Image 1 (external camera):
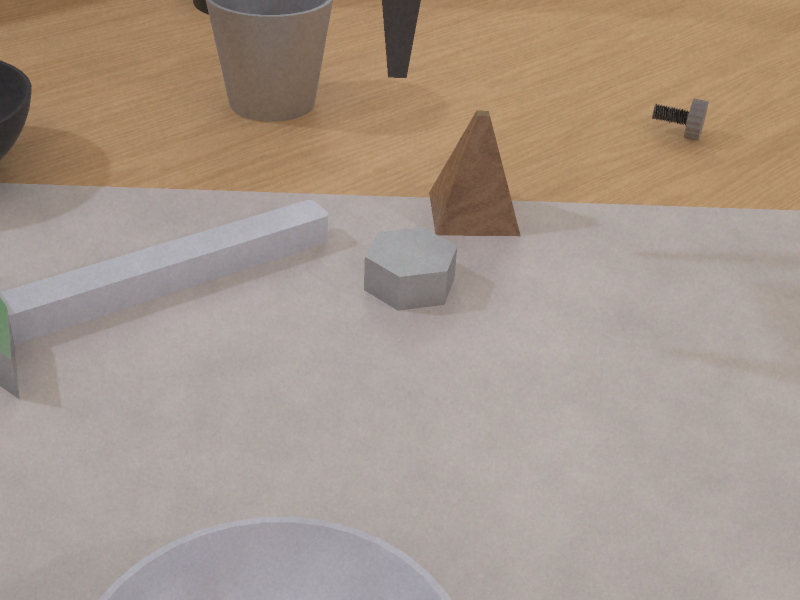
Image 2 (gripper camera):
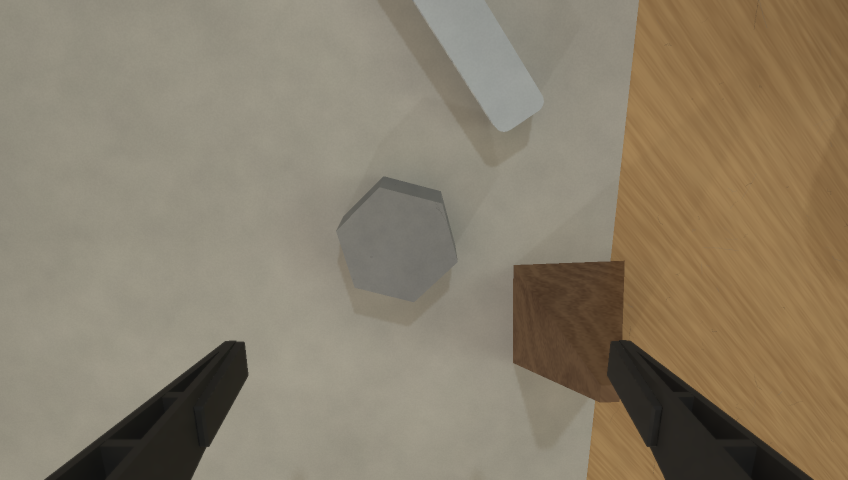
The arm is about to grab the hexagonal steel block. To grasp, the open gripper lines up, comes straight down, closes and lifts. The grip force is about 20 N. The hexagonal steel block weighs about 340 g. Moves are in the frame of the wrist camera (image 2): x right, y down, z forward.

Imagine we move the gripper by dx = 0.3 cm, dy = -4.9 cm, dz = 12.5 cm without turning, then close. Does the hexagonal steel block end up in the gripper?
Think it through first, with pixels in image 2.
Open fingertips: (341, 190) and (525, 190)
Their height above the table: 0.7 cm
Way in: clear.
The fingers overlap it by 1.6 cm from their tips.
They meet a corner or a slope.
That's too steep for friction to hold.
Answer: No
